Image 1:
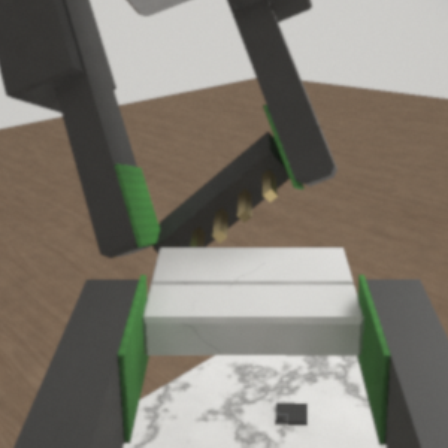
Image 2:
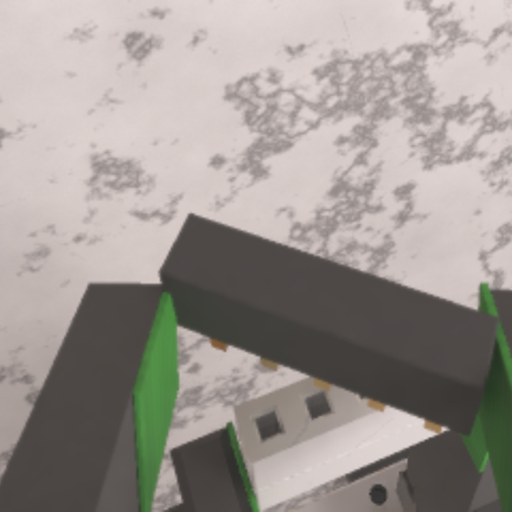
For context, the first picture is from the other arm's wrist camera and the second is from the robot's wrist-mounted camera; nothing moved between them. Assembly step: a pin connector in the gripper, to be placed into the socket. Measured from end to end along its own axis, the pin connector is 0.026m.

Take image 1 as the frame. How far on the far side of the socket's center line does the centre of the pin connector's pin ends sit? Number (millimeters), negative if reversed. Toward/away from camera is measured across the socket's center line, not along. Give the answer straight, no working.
-0.5
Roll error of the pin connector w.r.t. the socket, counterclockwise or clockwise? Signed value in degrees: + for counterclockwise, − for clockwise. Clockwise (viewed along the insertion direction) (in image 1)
-42
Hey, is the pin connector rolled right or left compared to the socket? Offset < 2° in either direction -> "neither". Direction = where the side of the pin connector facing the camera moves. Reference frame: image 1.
Left
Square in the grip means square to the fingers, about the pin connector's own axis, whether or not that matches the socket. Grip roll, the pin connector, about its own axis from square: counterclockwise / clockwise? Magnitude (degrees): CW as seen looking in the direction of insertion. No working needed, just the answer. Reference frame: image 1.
Clockwise, 19°
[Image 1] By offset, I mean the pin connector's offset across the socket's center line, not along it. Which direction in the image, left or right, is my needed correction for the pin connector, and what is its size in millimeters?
Right, 7.4 mm
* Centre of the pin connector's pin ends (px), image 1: (219, 237)
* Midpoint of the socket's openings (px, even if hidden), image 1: (251, 264)
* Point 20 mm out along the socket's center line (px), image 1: (250, 219)
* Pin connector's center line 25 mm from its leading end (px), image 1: (223, 189)
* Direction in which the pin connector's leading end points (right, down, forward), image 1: [-0.02, 0.25, -0.97]
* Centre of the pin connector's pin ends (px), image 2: (324, 380)
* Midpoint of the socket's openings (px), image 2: (365, 384)
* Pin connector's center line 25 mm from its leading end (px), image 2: (324, 298)
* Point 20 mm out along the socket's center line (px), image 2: (371, 326)
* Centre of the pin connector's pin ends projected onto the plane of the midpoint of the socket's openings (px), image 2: (323, 407)
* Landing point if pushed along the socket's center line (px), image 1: (218, 261)
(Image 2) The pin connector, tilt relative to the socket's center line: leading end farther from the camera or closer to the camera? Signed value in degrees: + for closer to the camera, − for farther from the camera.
0
